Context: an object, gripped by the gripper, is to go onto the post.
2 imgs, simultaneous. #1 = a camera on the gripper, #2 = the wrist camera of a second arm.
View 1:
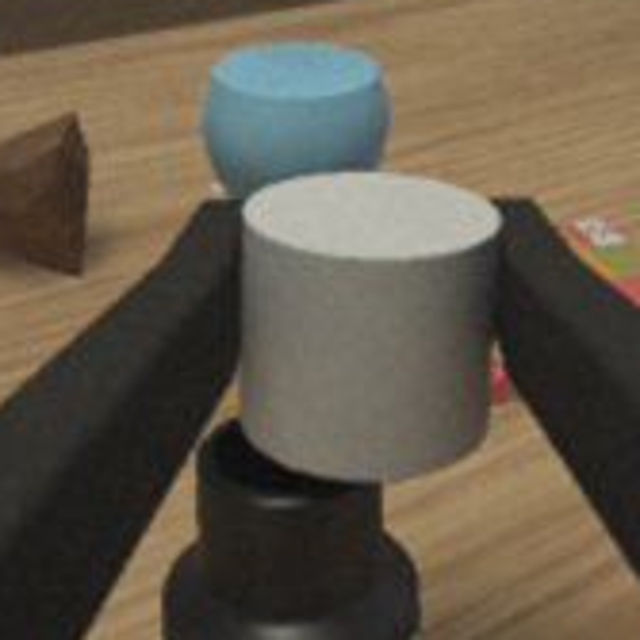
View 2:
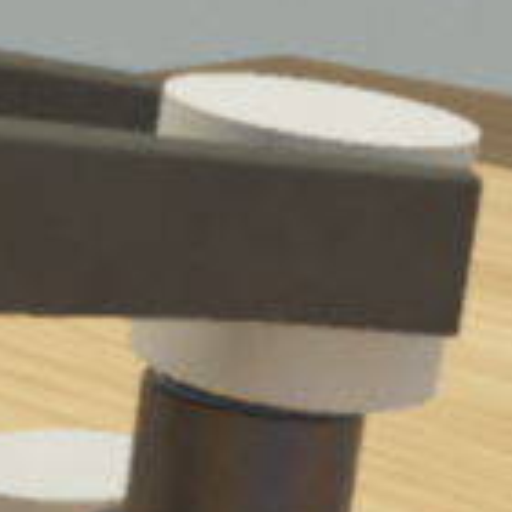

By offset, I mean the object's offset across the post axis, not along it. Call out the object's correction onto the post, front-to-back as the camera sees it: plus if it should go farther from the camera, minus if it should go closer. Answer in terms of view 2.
+7.7 mm
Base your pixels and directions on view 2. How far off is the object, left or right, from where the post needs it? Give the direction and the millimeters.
2.0 mm right
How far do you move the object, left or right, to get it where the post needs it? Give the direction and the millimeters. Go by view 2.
2.0 mm left
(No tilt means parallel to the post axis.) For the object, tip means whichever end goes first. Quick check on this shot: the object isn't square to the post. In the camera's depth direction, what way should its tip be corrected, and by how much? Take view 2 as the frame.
Toward the camera, 2°
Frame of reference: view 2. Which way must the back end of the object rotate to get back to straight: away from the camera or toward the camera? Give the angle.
Away from the camera, 2°
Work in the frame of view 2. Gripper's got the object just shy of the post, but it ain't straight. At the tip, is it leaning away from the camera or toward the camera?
Away
